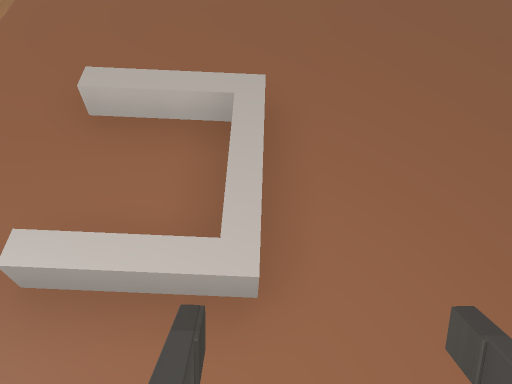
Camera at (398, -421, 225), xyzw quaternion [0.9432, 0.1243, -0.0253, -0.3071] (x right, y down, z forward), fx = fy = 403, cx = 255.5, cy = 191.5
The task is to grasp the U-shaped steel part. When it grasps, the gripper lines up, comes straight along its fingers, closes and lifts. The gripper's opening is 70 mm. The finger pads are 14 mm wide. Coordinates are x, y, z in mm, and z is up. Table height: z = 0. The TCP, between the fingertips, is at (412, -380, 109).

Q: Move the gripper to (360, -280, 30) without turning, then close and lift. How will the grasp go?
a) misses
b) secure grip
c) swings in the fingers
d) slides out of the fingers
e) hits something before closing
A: d

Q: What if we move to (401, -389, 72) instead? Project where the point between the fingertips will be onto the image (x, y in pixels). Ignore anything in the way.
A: (275, 376)

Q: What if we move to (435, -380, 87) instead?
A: (385, 366)

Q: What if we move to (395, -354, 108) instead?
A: (287, 236)

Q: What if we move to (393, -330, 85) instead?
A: (289, 215)

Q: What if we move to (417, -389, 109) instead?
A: (341, 362)

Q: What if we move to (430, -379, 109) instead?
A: (389, 338)

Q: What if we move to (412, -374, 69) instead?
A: (311, 345)
